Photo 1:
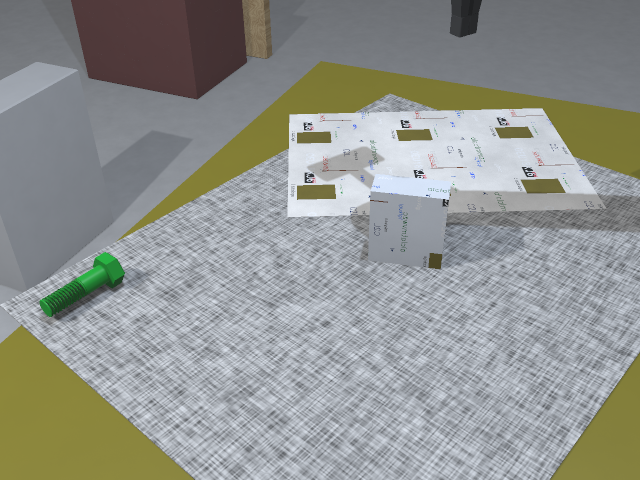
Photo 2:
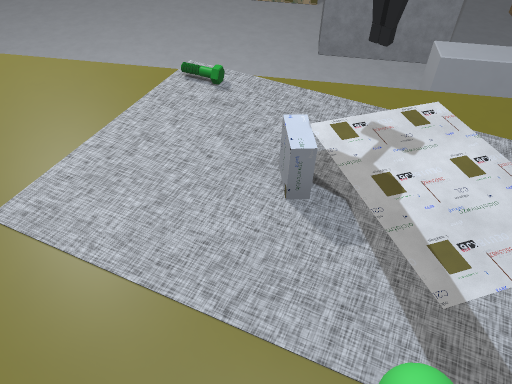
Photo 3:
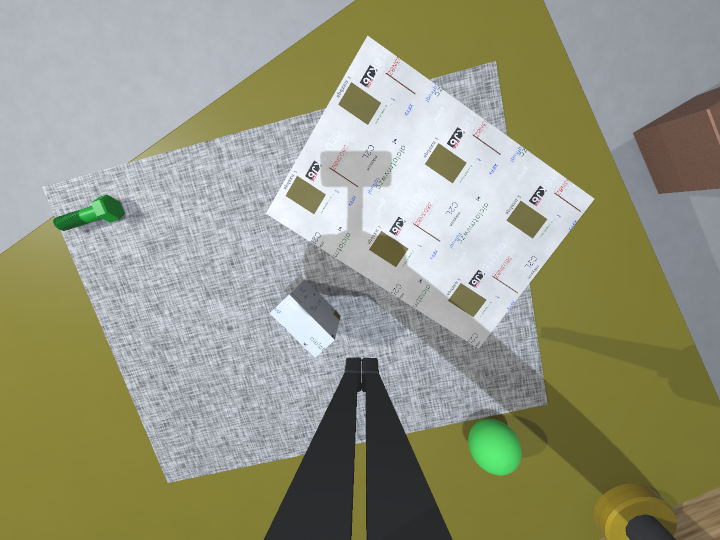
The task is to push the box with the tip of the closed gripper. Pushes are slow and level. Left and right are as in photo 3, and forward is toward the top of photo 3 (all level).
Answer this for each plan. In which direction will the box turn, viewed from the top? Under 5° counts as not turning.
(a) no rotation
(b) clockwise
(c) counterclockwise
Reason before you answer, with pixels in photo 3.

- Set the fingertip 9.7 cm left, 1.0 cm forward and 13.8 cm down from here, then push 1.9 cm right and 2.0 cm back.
Center of mass: (309, 314)
Path: (270, 289) to (289, 308)
Looking along the push, its line passes 1.0 cm right of the center of mass.
Pushing on the right turns it counterclockwise.
Answer: c
